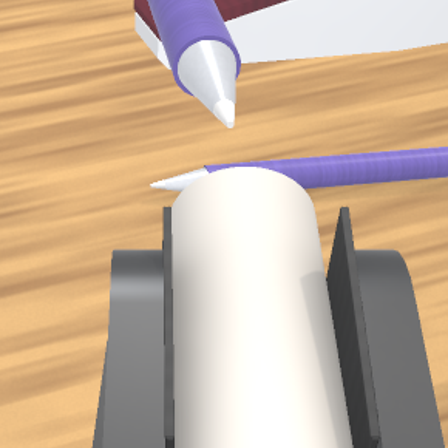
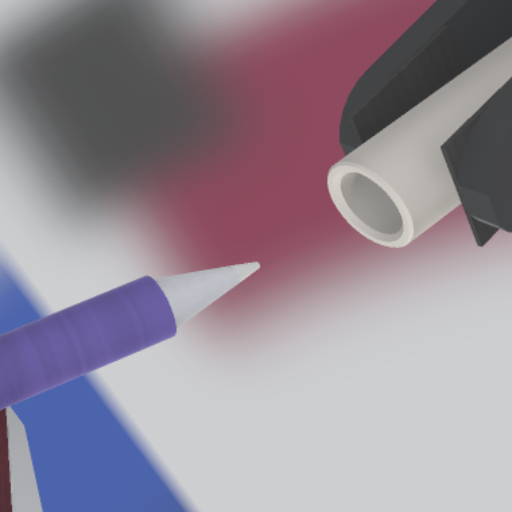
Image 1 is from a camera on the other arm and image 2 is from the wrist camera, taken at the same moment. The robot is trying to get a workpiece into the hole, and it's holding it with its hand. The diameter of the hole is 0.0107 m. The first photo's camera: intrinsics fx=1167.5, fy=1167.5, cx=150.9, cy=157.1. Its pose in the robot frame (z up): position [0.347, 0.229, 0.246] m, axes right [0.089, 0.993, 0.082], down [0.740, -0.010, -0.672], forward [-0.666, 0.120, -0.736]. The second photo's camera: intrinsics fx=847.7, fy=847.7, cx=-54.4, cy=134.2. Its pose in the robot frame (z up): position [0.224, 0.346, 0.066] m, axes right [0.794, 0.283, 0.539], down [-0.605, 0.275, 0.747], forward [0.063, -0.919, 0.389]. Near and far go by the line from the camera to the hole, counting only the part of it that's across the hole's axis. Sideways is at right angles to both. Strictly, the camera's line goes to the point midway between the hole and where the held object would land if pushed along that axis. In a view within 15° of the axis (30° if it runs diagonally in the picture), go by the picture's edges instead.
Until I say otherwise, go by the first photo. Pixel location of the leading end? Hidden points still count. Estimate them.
[230, 124]

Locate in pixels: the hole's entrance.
[241, 220]

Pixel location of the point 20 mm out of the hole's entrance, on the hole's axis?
[231, 101]

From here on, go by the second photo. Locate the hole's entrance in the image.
[366, 206]

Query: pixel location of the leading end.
[258, 264]

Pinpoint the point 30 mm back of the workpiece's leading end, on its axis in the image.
[63, 345]

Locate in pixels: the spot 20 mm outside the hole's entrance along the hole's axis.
[264, 282]

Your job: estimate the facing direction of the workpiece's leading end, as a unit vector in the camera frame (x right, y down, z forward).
[0.93, -0.34, 0.16]

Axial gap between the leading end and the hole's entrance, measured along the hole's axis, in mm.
20.1 mm

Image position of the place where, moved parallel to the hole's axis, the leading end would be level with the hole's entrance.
[362, 188]

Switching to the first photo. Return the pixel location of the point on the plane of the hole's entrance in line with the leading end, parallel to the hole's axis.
[240, 244]

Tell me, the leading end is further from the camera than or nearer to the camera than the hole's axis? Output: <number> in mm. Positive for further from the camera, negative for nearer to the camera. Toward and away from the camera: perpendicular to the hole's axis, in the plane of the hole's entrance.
3.4

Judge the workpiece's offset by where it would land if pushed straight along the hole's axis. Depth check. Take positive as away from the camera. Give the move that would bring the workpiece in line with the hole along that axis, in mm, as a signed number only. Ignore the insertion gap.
-3.4

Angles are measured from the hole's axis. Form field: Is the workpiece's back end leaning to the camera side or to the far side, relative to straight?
The back end leans 9° to the far side.

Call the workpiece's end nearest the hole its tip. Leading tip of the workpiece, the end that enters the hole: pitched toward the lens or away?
Toward the lens

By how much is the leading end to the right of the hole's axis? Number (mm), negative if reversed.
-0.3

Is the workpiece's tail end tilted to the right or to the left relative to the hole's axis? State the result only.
Left

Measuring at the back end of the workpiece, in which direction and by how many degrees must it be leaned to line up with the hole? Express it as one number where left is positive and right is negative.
-9°
